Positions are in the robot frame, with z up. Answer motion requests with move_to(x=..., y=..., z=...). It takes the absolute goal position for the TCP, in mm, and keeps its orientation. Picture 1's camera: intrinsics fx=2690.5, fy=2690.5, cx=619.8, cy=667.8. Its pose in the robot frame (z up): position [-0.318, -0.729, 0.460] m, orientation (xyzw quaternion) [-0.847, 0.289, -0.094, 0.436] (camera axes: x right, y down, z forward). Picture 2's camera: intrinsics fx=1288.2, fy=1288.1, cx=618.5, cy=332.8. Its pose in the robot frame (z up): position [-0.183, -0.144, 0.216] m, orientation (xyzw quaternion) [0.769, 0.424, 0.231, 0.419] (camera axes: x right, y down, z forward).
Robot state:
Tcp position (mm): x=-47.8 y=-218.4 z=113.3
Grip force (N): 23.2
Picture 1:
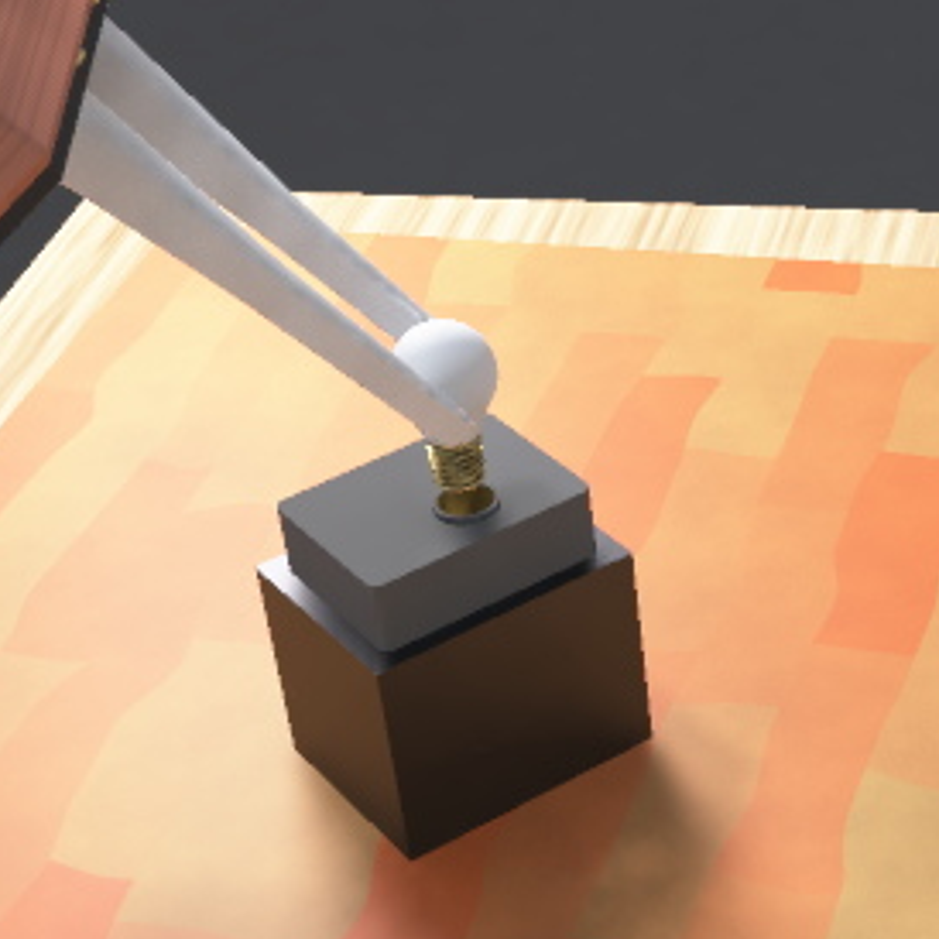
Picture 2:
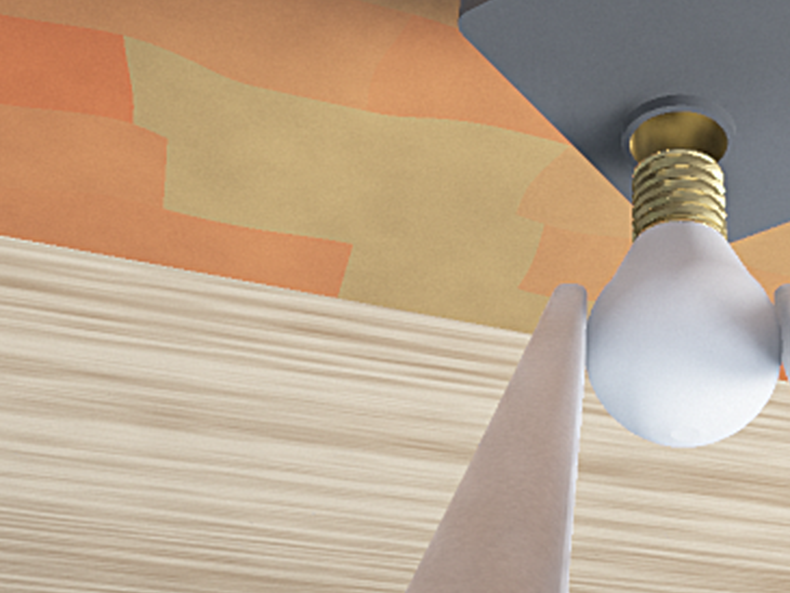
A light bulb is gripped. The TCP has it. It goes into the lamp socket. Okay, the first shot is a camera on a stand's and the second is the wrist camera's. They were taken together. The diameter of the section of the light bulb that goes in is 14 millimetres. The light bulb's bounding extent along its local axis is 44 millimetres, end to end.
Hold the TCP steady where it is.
move_to(x=-47.8, y=-218.4, z=113.3)
